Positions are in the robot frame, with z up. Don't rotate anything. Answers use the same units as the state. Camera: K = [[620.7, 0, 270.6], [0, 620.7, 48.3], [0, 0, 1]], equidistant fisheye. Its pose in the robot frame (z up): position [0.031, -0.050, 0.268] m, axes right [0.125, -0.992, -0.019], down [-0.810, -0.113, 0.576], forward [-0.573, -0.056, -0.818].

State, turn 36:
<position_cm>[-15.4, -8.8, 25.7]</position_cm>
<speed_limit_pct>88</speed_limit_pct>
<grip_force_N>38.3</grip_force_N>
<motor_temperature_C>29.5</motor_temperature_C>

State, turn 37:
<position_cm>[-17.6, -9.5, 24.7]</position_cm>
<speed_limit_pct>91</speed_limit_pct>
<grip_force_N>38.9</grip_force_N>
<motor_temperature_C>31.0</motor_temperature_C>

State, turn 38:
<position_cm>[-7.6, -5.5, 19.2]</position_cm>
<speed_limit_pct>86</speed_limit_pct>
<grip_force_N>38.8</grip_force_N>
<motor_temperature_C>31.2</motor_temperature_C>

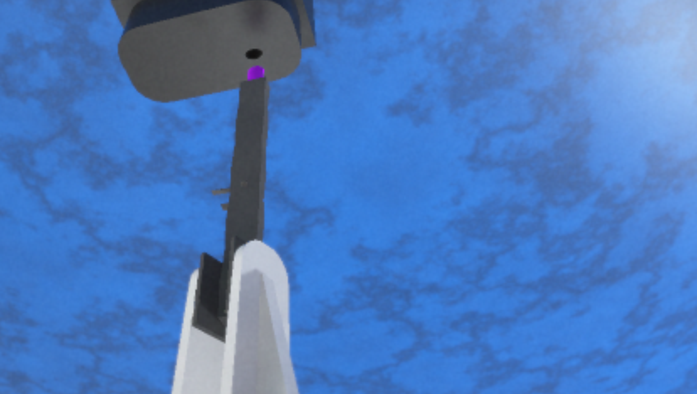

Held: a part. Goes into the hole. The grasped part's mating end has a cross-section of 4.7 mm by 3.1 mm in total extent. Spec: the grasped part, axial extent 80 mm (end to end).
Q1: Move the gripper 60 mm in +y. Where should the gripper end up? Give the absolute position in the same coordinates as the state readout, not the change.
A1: [-7.6, 0.5, 19.2]
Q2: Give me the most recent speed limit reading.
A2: 86%
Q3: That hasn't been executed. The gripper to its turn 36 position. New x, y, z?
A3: [-15.4, -8.8, 25.7]
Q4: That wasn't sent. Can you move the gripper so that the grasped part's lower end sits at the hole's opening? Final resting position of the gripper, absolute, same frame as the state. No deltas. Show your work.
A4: Now at [-7.6, -5.5, 19.2]
Move by [-0.3, 0.1, -1.1]
x: -7.6 - 0.3 = -7.9
y: -5.5 + 0.1 = -5.4
z: 19.2 - 1.1 = 18.1
Final answer: [-7.9, -5.4, 18.1]
